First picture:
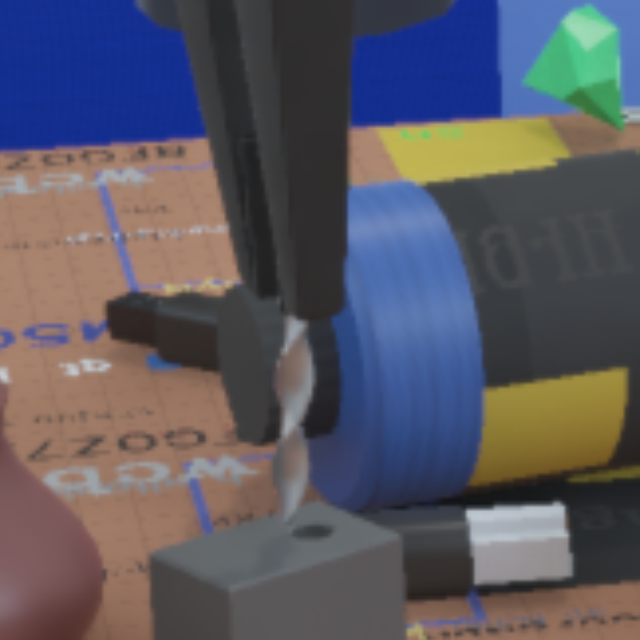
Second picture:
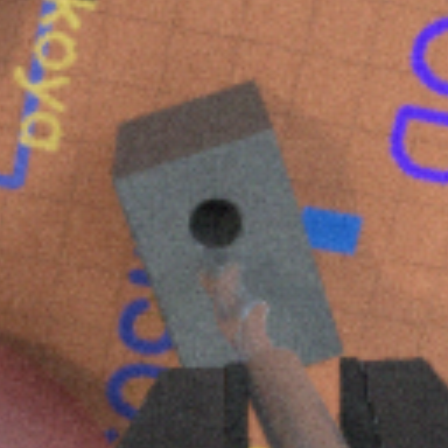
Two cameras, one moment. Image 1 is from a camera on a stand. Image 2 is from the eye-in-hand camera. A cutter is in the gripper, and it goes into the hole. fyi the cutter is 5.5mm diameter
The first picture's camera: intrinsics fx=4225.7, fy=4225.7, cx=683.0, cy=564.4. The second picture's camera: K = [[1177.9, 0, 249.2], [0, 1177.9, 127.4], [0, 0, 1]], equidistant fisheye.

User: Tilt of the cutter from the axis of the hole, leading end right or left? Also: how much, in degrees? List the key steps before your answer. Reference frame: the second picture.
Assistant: Leading end at (218, 262)
30 mm back along its center line: (267, 364)
If it were straight, that would be at (236, 384)
The difference has a component of 33.7 px right
At about 11.13 px/mm, that's 33.7 / 11.13 = 3.0 mm
Its tail end leans asin(3.0 / 30) = 6° that way, so its leading end points left
Final answer: Left, 6°
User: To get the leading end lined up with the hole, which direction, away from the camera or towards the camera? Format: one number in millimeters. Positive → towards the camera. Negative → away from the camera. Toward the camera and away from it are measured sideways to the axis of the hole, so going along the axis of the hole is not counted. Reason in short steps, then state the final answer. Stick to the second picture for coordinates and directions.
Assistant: The second picture: leading end at (218, 262), hole at (215, 225)
The first picture: leading end at (287, 516), hole at (311, 530)
Let g be the gap along the axis, d the offset away from the second picture's camera, and s the offset to the right in the second picture
s ≈ -0.4 mm
In the second picture it looks 4.2 mm out along the axis: 0.34 g + 0.94 d = 4.2
In the first picture it looks 2.1 mm out along the axis: 0.93 g - 0.16 d - 0.32 s = 2.1
Solving: g = 2.7 mm, d = 3.5 mm
Final answer: 3.5
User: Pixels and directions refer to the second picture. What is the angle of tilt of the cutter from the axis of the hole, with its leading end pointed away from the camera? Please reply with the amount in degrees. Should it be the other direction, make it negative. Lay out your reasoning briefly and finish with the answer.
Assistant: If it were straight, the cutter would be seen about 22° from end-on
It's seen about 20° from end-on
Its tail end leans 22 - 20 = 2° towards the camera, so its leading end points away from the camera
Final answer: 2
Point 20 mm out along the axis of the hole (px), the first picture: (305, 396)
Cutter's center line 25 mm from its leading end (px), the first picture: (295, 352)
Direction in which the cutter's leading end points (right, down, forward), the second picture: [-0.17, -0.20, 0.97]
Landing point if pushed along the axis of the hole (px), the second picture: (216, 253)
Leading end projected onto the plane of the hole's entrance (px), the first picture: (288, 534)
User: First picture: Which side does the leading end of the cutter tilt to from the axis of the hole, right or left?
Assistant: Left
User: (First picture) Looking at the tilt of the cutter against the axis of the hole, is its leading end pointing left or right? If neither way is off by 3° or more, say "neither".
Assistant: Left
